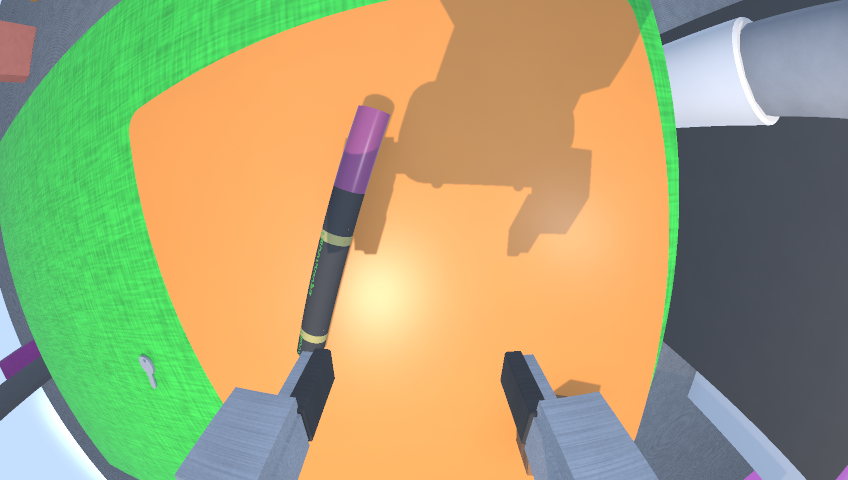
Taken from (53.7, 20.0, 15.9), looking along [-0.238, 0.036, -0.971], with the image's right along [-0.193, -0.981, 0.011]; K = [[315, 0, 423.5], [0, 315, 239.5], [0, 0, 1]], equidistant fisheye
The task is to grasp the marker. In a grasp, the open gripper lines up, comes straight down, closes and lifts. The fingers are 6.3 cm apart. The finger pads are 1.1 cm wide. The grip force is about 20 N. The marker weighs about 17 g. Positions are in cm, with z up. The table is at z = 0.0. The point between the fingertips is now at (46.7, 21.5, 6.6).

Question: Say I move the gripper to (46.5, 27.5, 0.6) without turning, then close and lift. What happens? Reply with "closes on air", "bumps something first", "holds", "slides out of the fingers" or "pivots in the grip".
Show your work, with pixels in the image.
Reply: Open fingertips: (267, 315) and (369, 322)
Their height above the table: 0.6 cm
Way in: clear.
The fingers overlap it by 1.1 cm from their tips.
Width at the pads: 2.0 cm
Once gripped, the pads press on it head-on.
Weight: about 17 g
Center of mass: (334, 244), 4.7 cm horizontally from the middle of where it's gripped
The pads can hold that.
Answer: holds

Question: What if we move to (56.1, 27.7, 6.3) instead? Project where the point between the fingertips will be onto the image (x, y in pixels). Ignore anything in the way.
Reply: (198, 152)

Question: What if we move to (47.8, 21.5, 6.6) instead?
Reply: (411, 344)
